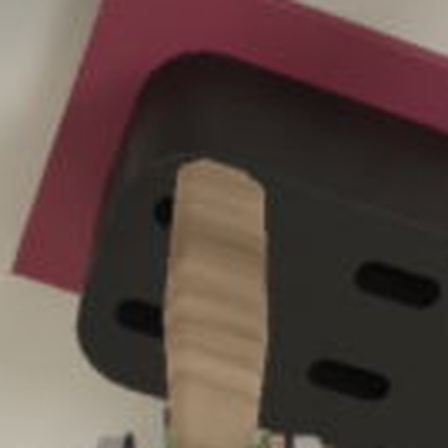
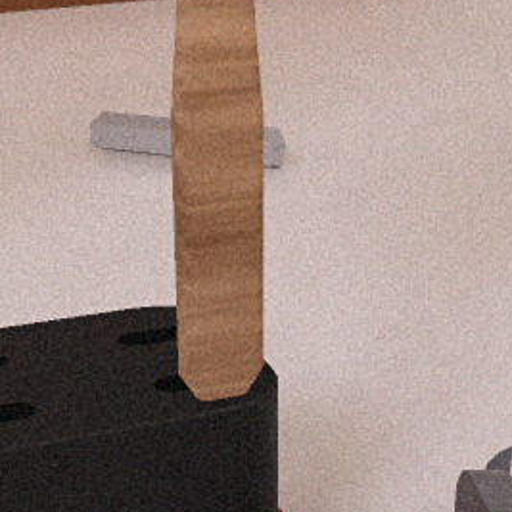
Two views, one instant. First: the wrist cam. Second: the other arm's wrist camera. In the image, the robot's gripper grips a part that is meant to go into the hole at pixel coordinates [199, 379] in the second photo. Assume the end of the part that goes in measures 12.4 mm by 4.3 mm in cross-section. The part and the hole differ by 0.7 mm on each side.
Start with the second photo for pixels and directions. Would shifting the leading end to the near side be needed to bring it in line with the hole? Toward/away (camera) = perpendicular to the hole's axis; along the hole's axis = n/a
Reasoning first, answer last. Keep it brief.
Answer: The second photo: leading end at (222, 394), hole at (199, 379)
The first photo: leading end at (221, 172), hole at (199, 221)
Let g be the gap along the axis, d the offset away from the second photo's camera, and s the offset to the right in the second photo
s ≈ 3.3 mm
In the second photo it looks -2.2 mm out along the axis: 0.91 g + 0.41 d = -2.2
In the first photo it looks 2.6 mm across the axis (right is positive): -0.6 d - 0.8 s = 2.6
Solving: g = 1.5 mm, d = -8.7 mm
So: No
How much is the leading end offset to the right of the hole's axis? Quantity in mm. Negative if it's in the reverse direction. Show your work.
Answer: Leading end at (222, 394), hole at (199, 379)
Gap along the axis ≈ 1.6 mm
Pushed straight in, it lands at (222, 404)
Its miss has a component of 22.6 px right
Scale that way ≈ 6.92 px/mm
Offset = 22.6 / 6.92 = 3.3 mm
So: 3.3
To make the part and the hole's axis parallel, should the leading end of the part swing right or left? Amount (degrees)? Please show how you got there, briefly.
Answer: Leading end at (222, 394)
50 mm back along its center line: (215, 28)
If it were straight, that would be at (215, 28)
The difference has a component of 0.0 px right
At about 8.06 px/mm, that's 0.0 / 8.06 = 0.0 mm
Its tail end leans asin(0.0 / 50) = 0° that way
So: 0°
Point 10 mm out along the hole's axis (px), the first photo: (197, 256)
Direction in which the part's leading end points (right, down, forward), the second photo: [0.02, 0.93, 0.38]
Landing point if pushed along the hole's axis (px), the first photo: (221, 167)
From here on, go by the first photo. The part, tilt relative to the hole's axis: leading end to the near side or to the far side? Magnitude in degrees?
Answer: 0°
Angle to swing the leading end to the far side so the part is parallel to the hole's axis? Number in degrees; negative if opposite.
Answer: 0
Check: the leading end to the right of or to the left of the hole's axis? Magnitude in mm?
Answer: Right, 2.8 mm
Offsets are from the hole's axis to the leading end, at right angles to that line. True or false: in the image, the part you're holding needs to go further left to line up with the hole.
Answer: True
